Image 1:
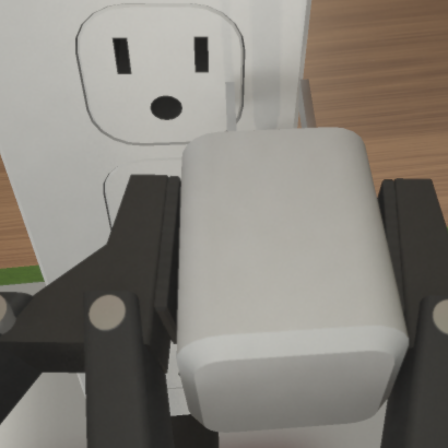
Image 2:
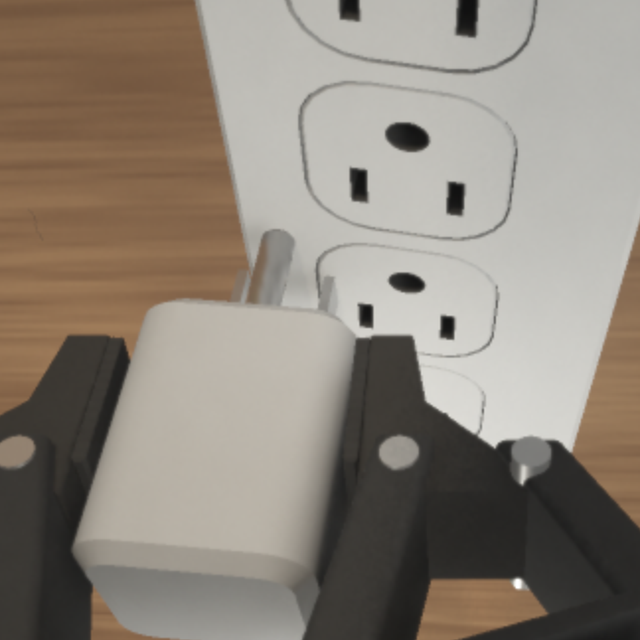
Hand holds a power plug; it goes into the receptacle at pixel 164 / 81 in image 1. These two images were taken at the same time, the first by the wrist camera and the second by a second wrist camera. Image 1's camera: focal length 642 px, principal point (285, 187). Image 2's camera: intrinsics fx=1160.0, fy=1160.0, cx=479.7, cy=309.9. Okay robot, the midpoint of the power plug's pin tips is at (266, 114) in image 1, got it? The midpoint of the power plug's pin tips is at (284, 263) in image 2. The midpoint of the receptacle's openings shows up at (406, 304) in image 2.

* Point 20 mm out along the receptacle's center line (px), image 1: (164, 164)
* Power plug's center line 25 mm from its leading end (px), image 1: (277, 225)
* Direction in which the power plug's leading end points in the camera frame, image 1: [-0.08, -0.77, 0.64]
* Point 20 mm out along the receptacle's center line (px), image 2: (383, 423)
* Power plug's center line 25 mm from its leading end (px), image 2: (249, 412)
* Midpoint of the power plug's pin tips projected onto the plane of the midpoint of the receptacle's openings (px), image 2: (285, 259)
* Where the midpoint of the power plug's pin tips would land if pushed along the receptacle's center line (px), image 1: (266, 112)
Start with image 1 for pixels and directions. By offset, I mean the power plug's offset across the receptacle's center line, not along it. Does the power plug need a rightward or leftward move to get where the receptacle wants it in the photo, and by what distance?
Leftward, 17 mm
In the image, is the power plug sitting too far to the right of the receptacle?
Yes
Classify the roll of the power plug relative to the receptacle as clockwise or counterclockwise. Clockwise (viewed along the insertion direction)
Counterclockwise
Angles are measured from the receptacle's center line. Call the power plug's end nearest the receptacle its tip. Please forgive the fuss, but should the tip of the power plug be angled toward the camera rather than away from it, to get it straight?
No
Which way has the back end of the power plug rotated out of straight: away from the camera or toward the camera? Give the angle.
Away from the camera, 3°
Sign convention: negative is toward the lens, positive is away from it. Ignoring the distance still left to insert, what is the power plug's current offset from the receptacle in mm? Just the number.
9
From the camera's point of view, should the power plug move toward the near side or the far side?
Toward the near side.
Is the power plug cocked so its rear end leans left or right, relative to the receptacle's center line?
Left
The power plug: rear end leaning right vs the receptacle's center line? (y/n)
No
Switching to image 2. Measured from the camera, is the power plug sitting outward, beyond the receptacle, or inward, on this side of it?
Inward
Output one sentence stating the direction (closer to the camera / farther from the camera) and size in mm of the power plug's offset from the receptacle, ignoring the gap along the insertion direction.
The power plug is 4 mm closer to the camera.
